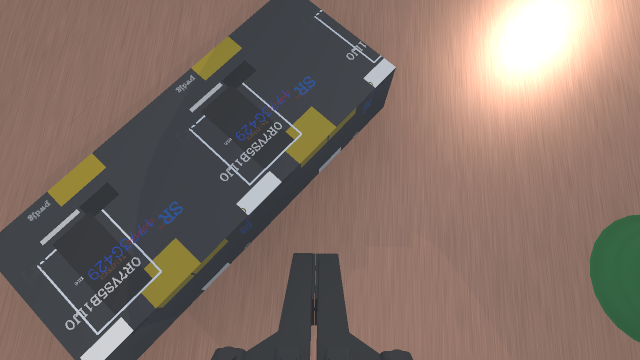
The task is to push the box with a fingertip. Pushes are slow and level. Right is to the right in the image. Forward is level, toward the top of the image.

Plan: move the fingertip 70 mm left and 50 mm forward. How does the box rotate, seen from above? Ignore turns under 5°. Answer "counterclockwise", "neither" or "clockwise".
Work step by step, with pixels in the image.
The push goes from [315, 266] to [133, 133].
In the image, it goes mostly left.
The center of mass is at [213, 166]. Projected to the push's height, it's at [208, 159].
The push's line passes below the center of mass.
Pushing left, below the center of mass, turns it clockwise.
Answer: clockwise
